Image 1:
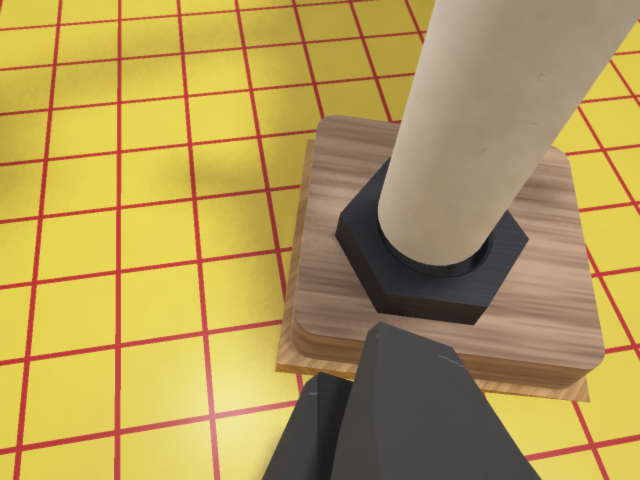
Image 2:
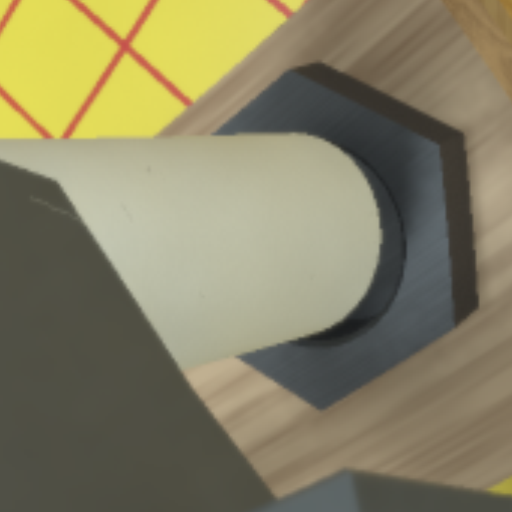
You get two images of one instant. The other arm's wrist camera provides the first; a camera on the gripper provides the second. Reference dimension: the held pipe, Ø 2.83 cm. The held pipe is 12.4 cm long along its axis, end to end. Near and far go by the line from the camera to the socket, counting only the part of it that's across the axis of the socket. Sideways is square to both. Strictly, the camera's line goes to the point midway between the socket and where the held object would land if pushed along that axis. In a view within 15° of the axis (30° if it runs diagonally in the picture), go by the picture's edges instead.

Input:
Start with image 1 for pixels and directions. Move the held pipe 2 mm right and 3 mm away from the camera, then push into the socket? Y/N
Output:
No. Tilt the held pipe's rear end 8° away from the camera, pivoting on its tip. Then make that move, and push it straight in.
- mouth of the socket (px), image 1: x=435, y=226
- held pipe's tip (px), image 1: x=433, y=214
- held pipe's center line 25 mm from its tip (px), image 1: x=459, y=158
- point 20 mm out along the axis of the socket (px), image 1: x=458, y=178
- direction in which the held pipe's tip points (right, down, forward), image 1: [-0.05, 0.43, 0.90]
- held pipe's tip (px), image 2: x=290, y=235
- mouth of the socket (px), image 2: x=308, y=244
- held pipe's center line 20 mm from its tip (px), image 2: x=215, y=246
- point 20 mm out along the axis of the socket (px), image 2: x=242, y=276
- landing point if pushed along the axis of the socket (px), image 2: x=314, y=223
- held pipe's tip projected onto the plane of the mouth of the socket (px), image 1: x=425, y=230
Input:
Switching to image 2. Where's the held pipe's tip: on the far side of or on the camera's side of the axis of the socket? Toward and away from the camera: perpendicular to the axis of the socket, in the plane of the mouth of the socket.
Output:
camera's side
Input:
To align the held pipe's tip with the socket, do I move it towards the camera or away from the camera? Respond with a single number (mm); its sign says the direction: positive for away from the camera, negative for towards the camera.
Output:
2
